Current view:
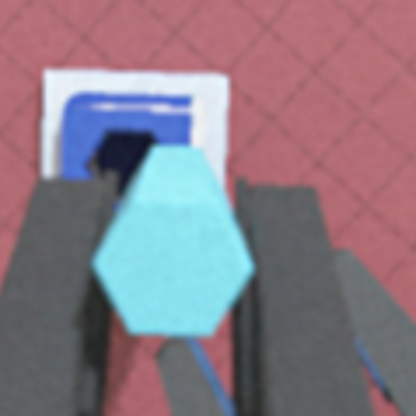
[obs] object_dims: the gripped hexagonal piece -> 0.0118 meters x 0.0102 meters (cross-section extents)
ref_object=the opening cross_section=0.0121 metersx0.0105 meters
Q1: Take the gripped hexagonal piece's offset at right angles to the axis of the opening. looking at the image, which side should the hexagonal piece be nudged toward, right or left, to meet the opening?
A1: left

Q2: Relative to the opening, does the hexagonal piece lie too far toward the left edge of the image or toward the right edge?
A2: It lies too far toward the right edge.

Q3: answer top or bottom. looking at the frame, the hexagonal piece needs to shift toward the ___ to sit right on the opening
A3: top

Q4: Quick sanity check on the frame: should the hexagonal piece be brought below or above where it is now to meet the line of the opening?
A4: Above

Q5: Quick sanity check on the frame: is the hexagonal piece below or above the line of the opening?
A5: Below
